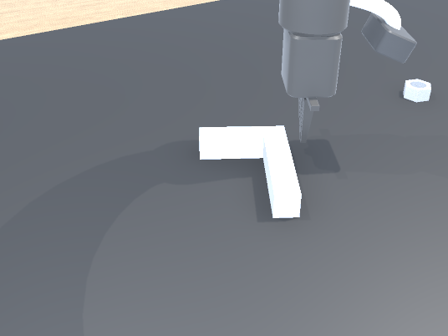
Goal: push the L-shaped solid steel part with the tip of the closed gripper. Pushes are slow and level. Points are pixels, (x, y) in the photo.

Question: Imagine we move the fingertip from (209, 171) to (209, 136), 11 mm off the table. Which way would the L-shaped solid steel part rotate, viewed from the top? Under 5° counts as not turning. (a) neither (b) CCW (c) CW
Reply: c
